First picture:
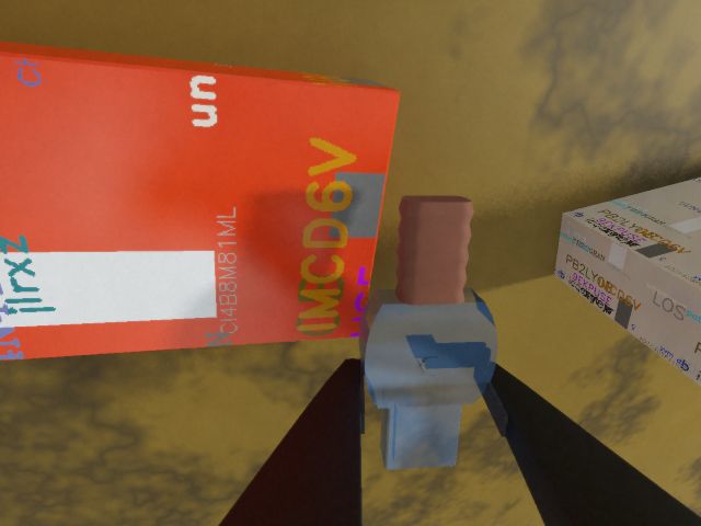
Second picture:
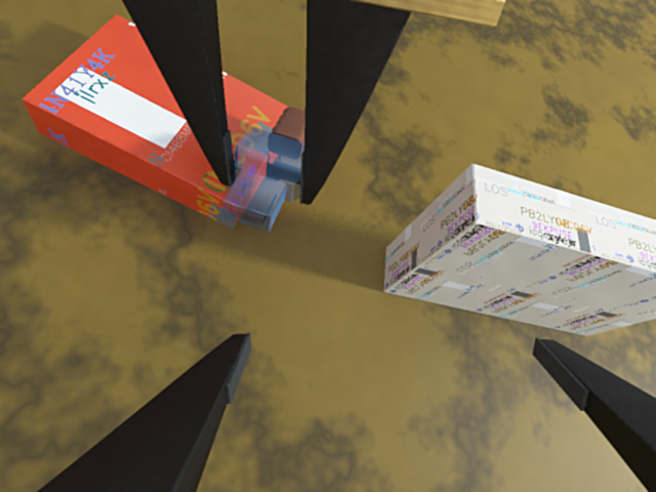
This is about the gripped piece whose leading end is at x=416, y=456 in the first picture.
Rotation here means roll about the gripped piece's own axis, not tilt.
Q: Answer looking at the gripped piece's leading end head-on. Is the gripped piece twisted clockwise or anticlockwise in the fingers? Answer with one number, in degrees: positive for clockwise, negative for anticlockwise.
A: 6
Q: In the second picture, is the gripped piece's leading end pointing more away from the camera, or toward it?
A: toward
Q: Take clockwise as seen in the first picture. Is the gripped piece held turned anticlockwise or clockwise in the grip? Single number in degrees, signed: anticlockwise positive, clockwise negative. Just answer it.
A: 6
